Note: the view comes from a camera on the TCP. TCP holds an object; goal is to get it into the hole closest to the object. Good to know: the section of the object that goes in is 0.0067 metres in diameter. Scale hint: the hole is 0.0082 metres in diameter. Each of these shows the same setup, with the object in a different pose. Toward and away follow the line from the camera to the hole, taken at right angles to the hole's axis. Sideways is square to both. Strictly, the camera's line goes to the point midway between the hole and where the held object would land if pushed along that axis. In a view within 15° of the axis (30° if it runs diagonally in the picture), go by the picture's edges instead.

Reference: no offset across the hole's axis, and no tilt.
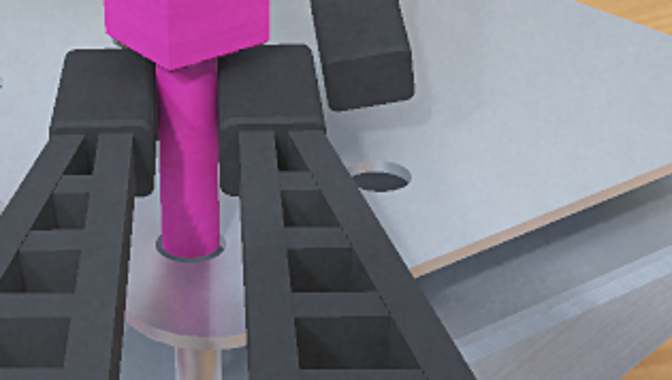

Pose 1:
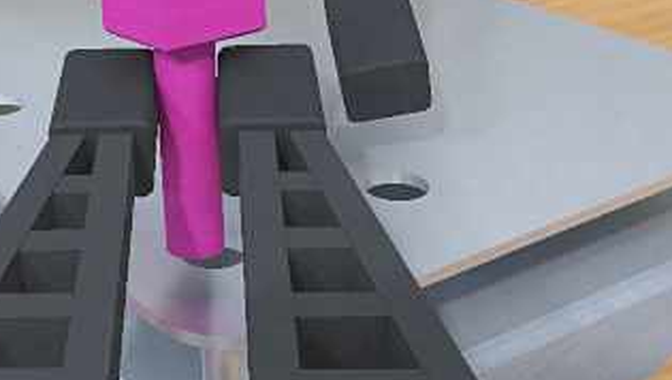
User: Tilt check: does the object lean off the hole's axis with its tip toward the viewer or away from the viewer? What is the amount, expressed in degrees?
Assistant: 5° toward

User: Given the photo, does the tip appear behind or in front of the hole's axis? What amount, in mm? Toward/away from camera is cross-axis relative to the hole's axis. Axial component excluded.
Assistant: 4.4 mm in front

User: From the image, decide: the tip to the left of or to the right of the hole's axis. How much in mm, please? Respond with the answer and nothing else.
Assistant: 2.2 mm left
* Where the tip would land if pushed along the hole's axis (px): (196, 270)
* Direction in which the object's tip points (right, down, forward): [0.09, 0.93, 0.36]

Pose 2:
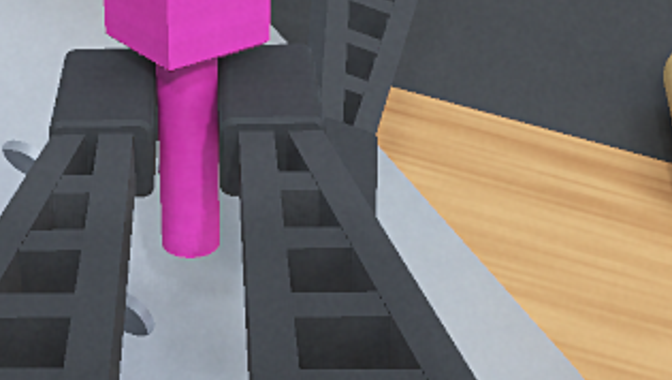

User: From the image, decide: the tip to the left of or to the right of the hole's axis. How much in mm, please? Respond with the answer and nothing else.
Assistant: 1.7 mm right
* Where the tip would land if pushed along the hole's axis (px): (137, 318)
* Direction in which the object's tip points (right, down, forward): [0.06, 0.87, 0.48]

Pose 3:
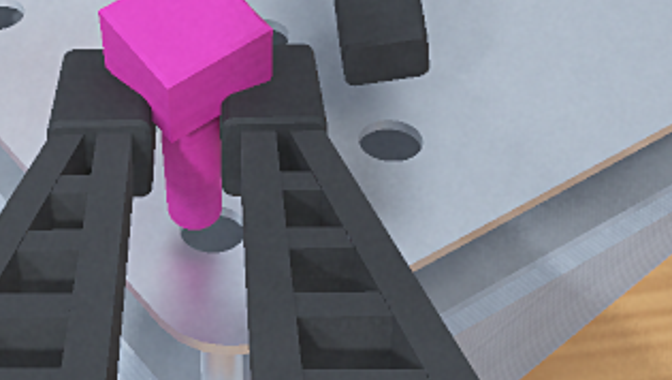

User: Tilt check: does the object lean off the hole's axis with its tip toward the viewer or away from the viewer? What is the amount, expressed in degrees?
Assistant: 13° away

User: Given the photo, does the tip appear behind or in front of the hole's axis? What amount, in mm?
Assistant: 0.4 mm behind

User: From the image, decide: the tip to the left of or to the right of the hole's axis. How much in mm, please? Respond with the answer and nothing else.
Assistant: 2.2 mm left
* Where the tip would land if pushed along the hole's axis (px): (195, 226)
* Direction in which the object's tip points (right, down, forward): [0.11, 0.55, 0.83]

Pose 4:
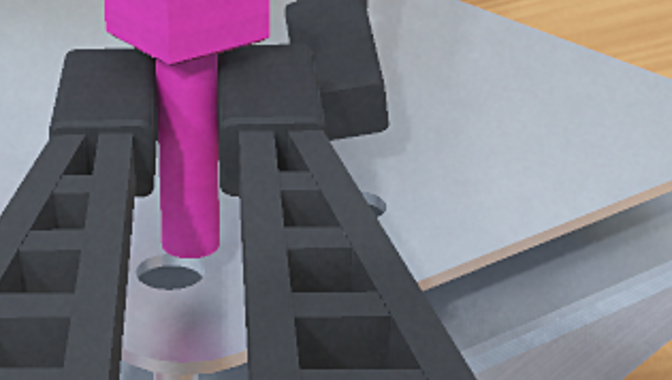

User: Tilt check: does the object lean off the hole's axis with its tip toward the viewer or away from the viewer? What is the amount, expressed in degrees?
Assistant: 1° toward

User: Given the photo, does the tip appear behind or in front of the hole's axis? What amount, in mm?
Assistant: 2.8 mm in front

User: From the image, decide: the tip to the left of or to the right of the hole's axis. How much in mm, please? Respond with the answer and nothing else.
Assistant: 2.5 mm right
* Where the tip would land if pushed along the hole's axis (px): (191, 283)
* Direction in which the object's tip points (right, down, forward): [0.06, 0.89, 0.44]

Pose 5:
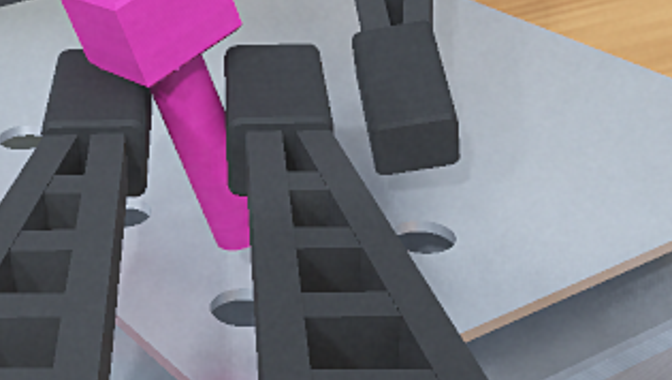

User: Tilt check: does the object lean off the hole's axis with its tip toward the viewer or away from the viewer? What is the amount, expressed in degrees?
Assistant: 4° away

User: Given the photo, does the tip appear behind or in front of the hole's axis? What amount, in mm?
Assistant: 0.0 mm

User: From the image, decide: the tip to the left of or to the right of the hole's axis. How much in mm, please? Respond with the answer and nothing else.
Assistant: 0.1 mm left
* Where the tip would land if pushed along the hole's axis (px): (243, 307)
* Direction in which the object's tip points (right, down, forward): [0.39, 0.80, 0.46]

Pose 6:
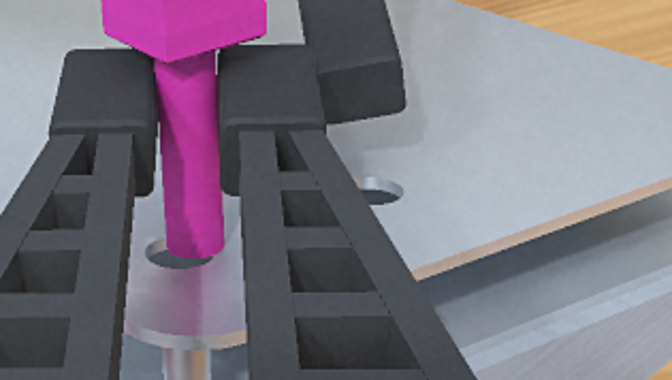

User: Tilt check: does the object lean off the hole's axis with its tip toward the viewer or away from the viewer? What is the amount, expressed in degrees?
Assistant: 1° away

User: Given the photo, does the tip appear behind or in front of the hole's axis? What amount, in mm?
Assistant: 1.2 mm behind

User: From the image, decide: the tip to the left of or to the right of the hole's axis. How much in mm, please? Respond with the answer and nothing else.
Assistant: 1.8 mm right
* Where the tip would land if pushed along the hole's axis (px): (195, 246)
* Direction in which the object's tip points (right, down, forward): [0.09, 0.90, 0.43]

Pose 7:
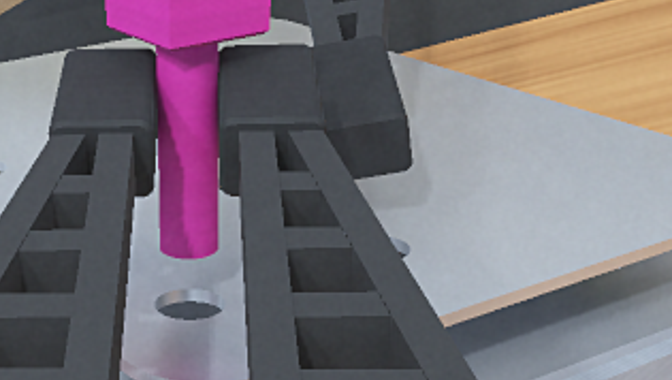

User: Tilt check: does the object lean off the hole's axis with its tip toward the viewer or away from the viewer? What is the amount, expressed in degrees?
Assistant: 0°

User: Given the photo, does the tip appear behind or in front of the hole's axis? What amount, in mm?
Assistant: 0.4 mm behind

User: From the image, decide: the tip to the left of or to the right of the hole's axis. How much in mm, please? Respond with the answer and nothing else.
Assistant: 0.0 mm
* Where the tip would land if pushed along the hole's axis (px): (189, 302)
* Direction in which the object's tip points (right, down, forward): [0.04, 0.93, 0.36]
